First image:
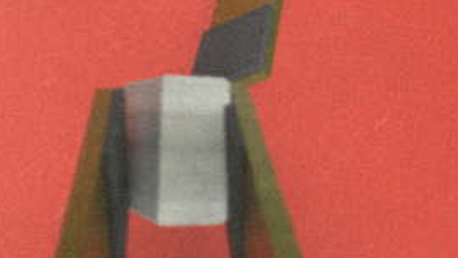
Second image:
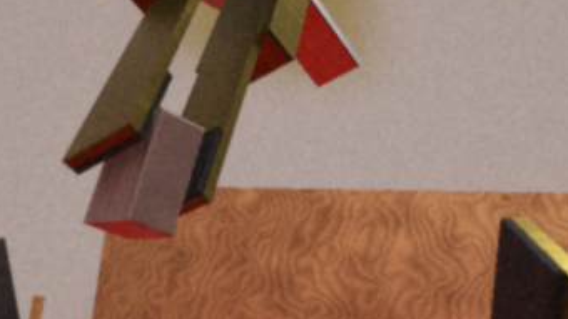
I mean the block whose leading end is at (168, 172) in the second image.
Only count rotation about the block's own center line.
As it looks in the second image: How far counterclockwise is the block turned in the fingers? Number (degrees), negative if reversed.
18
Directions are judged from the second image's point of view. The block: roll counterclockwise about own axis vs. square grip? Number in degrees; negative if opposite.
18
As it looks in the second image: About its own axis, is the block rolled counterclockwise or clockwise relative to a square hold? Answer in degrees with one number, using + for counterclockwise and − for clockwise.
18
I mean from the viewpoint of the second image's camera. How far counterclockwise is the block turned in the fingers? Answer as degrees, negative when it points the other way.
18
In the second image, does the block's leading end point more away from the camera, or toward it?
Toward
